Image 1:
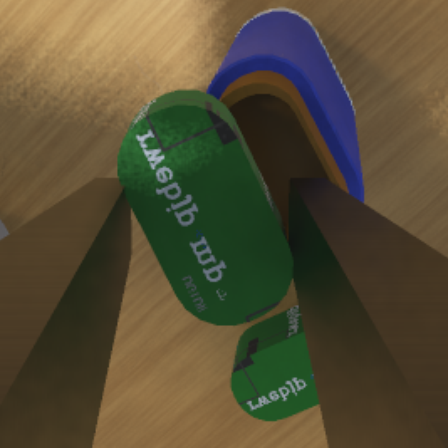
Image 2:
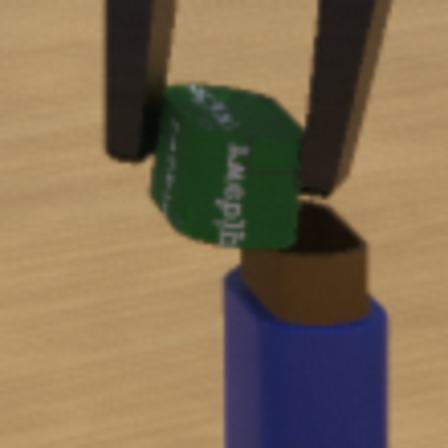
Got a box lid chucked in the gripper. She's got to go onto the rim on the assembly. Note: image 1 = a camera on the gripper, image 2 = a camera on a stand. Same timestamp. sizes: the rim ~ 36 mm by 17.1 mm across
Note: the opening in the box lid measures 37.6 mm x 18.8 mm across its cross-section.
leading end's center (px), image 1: [206, 190]
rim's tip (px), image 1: [281, 171]
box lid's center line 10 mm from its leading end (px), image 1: [206, 203]
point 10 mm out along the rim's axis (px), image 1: [278, 188]
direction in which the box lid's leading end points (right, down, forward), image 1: [0.00, -0.19, 0.98]
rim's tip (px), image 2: [302, 227]
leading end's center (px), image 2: [220, 218]
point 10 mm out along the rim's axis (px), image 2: [302, 172]
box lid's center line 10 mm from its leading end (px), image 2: [226, 162]
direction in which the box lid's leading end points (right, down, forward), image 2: [-0.11, 0.99, 0.07]
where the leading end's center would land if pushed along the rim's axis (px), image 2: [220, 228]
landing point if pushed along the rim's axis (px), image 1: [207, 187]
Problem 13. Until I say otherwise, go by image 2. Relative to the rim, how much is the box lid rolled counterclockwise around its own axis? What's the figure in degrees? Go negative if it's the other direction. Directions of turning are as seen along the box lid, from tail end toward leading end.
-3
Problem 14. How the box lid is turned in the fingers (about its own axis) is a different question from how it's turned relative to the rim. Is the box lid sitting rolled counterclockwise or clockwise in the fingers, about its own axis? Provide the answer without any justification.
counterclockwise
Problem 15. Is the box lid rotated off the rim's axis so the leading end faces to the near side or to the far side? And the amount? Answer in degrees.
3° to the near side
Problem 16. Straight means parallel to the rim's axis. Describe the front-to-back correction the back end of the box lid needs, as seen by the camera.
Leaning toward the camera
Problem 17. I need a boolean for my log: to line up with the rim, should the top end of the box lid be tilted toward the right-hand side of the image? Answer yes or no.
no
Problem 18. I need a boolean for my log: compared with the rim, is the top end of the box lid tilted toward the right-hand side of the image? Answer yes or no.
yes
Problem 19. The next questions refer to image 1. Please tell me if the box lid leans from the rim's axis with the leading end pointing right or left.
left
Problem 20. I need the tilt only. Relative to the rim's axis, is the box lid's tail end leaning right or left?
right
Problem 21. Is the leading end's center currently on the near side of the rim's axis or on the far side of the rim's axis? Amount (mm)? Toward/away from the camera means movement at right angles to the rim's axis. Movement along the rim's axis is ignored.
7 mm to the far side
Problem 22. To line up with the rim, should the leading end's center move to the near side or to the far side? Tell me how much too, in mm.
7 mm to the near side
